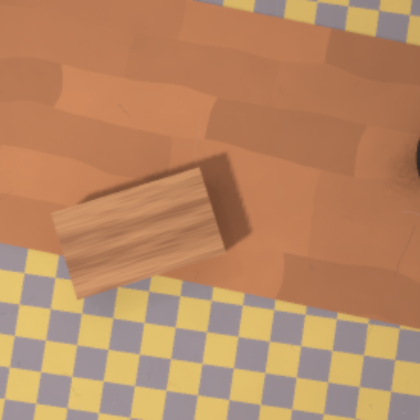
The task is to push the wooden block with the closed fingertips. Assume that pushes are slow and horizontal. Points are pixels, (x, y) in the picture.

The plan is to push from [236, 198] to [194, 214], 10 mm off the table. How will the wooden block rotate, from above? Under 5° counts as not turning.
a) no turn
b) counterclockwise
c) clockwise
a
